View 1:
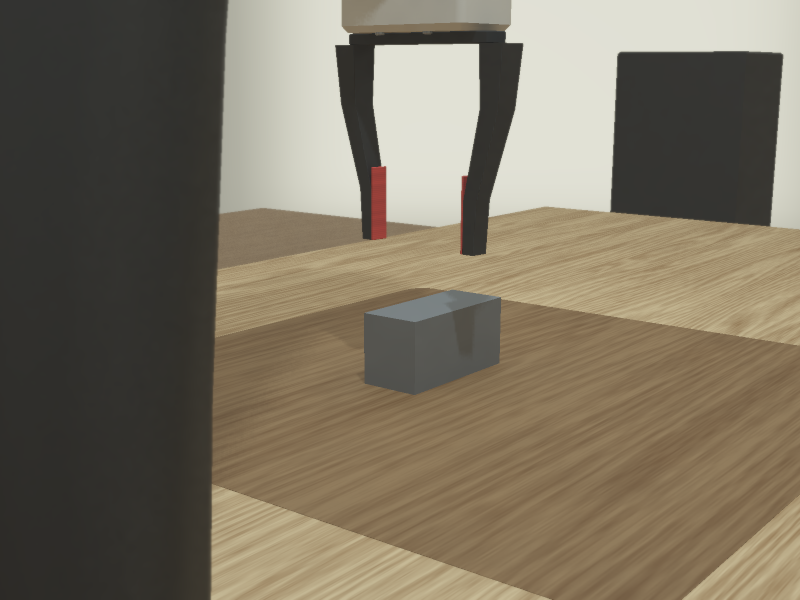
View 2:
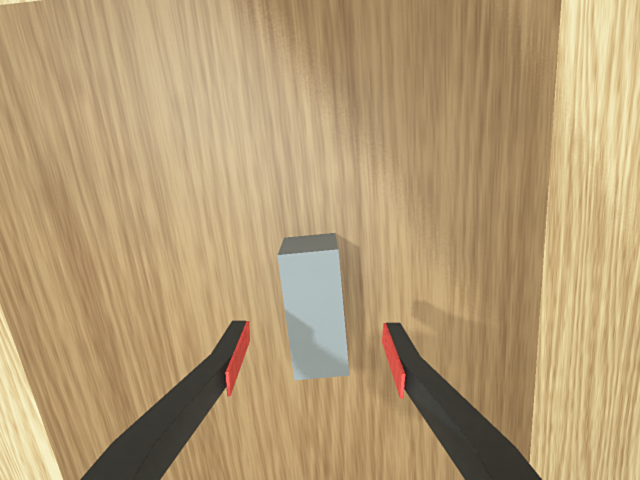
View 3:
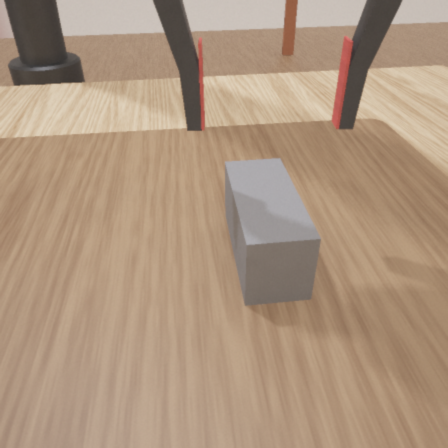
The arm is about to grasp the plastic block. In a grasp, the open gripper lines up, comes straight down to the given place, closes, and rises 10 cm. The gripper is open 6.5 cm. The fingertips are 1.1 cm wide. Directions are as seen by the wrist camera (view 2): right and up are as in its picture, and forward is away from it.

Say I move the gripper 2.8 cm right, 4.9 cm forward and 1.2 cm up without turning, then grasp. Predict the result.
A finger hits the plastic block on the way in.

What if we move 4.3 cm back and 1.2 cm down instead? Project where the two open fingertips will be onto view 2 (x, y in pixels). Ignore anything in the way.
(227, 391) and (402, 393)

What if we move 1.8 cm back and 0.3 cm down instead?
(241, 347) and (389, 349)

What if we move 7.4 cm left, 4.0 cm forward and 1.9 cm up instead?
(139, 281) and (247, 283)

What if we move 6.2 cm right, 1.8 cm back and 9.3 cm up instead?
(383, 129) and (530, 132)
